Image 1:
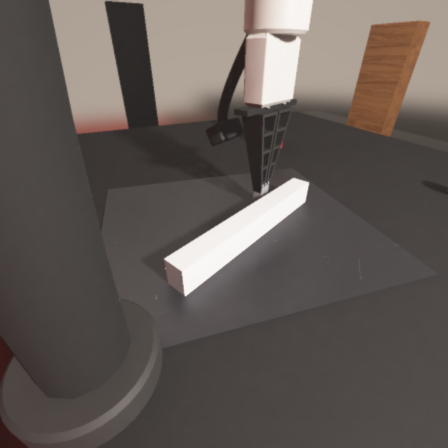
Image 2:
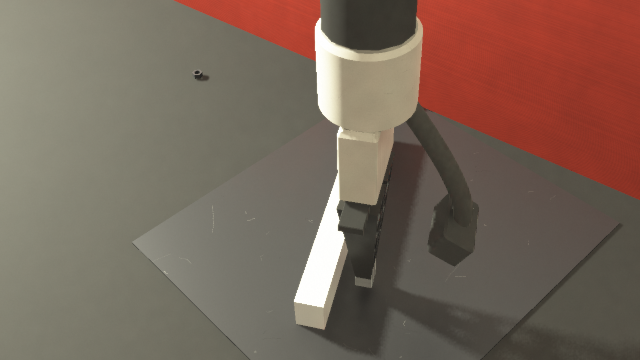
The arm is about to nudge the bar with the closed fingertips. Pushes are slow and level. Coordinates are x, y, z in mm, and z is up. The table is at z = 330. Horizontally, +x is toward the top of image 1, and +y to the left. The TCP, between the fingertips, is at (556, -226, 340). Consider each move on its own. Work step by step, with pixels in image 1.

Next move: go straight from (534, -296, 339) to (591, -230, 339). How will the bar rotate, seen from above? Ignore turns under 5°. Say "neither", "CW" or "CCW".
Center of mass: (252, 223)
Path: (315, 206) to (260, 186)
Looking along the push, its line passes 95 mm right of the center of mass.
Pushing on the right turns it counterclockwise.
Answer: CCW

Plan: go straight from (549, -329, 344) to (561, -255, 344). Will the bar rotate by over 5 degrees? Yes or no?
Center of mass: (252, 223)
Path: (337, 197) to (281, 193)
Looking along the push, its line passes 83 mm right of the center of mass.
Pushing on the right turns it counterclockwise.
Answer: Yes

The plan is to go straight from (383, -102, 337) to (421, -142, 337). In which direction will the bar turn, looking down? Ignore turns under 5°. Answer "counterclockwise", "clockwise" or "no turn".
Center of mass: (252, 223)
Path: (133, 297) to (187, 266)
The line of the push goes through the center of mass.
That leaves almost no lever to turn it.
Answer: no turn

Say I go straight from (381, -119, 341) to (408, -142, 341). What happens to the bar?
Center of mass: (252, 223)
Path: (153, 296) to (185, 273)
The line of the push goes through the center of mass.
That leaves almost no lever to turn it.
Answer: It slides along with almost no turn.

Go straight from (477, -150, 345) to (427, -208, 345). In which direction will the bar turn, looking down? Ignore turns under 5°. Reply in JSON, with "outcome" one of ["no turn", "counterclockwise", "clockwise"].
Center of mass: (252, 223)
Path: (200, 226) to (257, 255)
Looking along the push, its line passes 43 mm right of the center of mass.
Pushing on the right turns it counterclockwise.
Answer: {"outcome": "counterclockwise"}

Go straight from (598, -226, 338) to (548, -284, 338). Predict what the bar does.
Center of mass: (252, 223)
Path: (257, 185) to (303, 201)
Looking along the push, its line passes 98 mm left of the center of mass.
Pushing on the left turns it clockwise.
Answer: It slides, and turns clockwise by about 15° (seen from above).

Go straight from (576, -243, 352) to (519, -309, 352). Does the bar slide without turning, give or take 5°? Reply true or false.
Center of mass: (252, 223)
Path: (271, 183) to (331, 203)
Looking along the push, its line passes 92 mm left of the center of mass.
Pushing on the left turns it clockwise.
Answer: false

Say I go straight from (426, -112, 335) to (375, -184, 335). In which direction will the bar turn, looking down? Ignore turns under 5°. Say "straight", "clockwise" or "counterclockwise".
Center of mass: (252, 223)
Path: (157, 264) to (233, 308)
Looking along the push, its line passes 103 mm right of the center of mass.
Pushing on the right turns it counterclockwise.
Answer: counterclockwise
